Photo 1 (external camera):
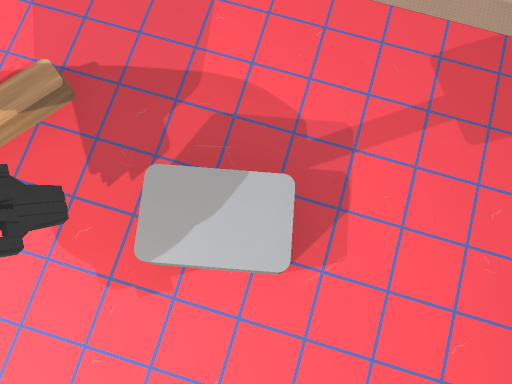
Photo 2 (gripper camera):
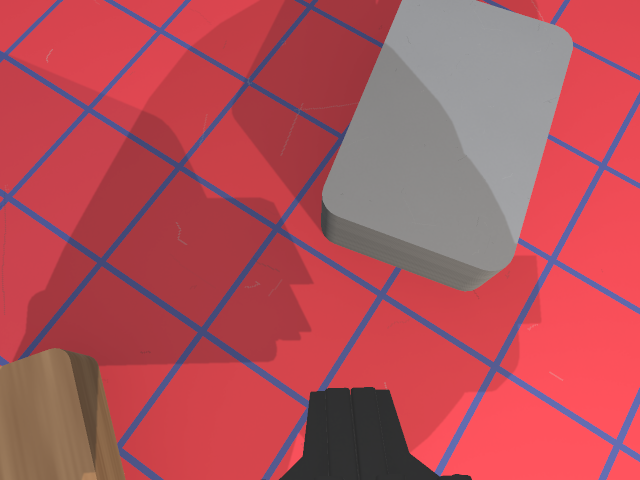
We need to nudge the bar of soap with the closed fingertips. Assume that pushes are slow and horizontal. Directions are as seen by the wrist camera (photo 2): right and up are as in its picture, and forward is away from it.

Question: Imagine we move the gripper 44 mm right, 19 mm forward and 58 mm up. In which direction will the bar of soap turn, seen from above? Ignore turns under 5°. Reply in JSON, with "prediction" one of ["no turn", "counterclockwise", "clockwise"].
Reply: {"prediction": "counterclockwise"}

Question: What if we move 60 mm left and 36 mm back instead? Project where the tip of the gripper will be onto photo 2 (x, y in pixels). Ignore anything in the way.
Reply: [70, 459]

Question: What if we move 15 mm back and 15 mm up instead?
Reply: [353, 365]
